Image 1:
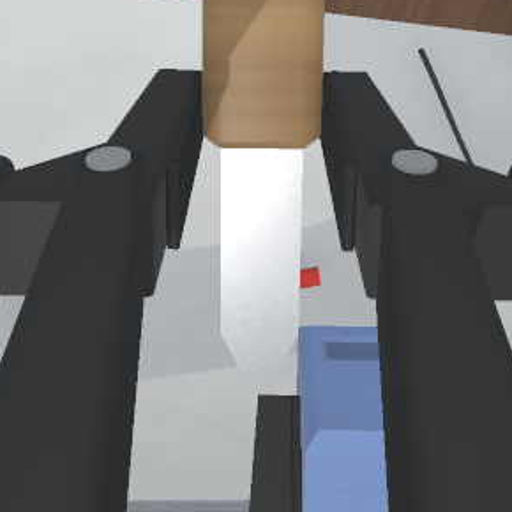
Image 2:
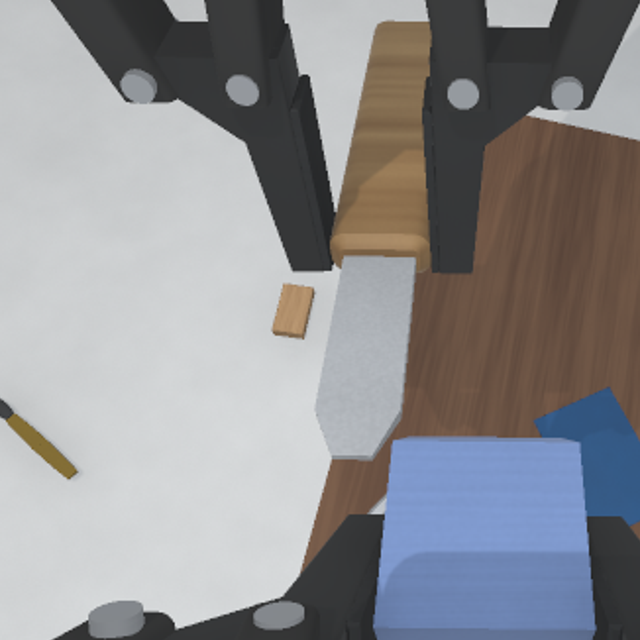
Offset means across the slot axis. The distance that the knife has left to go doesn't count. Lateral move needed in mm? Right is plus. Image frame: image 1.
19 mm

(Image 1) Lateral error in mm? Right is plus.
-19 mm

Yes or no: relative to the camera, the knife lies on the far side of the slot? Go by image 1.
No

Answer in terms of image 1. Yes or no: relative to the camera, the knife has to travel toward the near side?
No
